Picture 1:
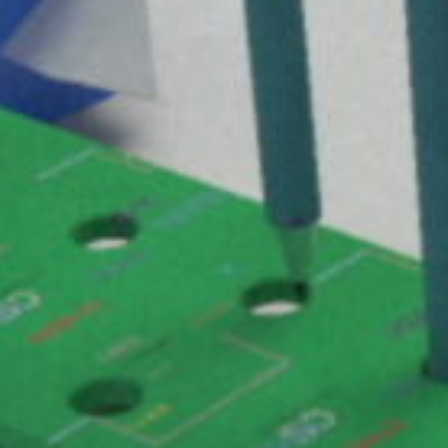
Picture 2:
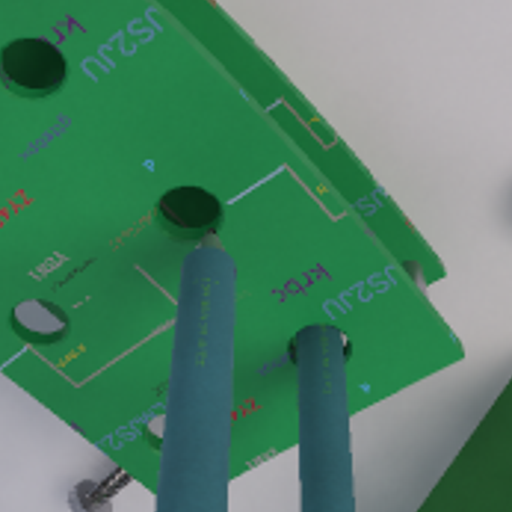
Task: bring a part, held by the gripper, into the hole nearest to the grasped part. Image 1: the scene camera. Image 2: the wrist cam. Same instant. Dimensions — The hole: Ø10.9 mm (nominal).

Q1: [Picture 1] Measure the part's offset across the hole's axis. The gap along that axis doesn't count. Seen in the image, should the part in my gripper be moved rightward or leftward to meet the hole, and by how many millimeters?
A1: Leftward, 4.1 mm
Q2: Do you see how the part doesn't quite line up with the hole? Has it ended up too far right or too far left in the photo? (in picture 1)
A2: It's ended up too far right.
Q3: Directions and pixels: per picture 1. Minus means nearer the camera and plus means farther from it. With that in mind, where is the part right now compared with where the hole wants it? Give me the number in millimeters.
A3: -2.4 mm
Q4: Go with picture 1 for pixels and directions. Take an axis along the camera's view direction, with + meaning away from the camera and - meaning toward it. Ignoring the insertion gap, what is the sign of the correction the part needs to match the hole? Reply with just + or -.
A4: +
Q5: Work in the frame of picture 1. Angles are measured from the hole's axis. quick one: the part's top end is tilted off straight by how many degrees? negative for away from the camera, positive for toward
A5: -2.1°
